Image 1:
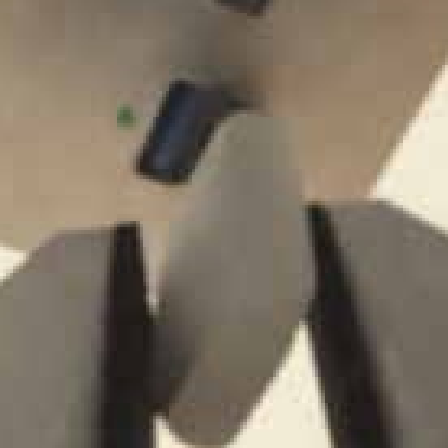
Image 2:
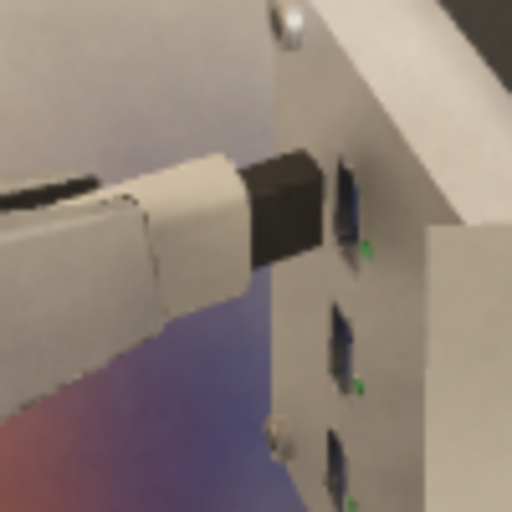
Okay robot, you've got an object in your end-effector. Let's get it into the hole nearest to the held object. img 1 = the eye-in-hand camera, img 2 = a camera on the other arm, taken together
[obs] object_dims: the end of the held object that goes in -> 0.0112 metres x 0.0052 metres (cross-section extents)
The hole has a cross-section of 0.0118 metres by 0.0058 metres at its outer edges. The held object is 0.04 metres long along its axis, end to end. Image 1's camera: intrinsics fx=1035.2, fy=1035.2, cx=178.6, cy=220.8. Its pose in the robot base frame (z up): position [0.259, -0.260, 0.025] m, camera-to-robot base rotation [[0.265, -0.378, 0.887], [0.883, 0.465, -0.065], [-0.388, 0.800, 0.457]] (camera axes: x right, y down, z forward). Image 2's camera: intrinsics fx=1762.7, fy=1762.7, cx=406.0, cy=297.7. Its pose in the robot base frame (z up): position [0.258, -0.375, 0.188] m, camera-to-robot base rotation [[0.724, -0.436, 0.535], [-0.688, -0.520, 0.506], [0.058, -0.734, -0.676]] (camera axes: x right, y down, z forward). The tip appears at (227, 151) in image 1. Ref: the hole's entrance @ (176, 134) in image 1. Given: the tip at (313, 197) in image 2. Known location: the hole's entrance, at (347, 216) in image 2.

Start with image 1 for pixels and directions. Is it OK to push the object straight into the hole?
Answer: Not yet. Tilt the object's tail end 5° right and 4° to the far side, pivoting on its tip. Roll it 3° counterclockwise, as seen from its tail end. Shift the object 5 mm left and 2 mm to the near side. Then guide it straight in.
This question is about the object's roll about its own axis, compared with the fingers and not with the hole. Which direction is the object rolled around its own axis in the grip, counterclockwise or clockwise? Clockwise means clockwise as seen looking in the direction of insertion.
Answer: Clockwise
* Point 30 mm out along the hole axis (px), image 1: (195, 302)
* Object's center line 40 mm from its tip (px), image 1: (227, 384)
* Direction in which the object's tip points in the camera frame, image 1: [0.04, -0.46, 0.89]
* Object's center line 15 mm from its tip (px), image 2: (187, 239)
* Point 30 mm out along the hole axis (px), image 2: (72, 280)
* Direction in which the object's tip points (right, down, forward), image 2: [0.87, -0.32, 0.39]
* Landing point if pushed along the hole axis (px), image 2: (329, 194)
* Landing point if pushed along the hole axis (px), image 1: (226, 143)
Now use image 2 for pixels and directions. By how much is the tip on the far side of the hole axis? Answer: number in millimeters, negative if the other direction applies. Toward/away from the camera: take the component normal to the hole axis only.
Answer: +5
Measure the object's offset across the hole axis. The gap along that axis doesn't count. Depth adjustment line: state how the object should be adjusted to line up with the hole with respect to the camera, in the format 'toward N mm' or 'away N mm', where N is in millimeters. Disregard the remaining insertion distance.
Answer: toward 5 mm
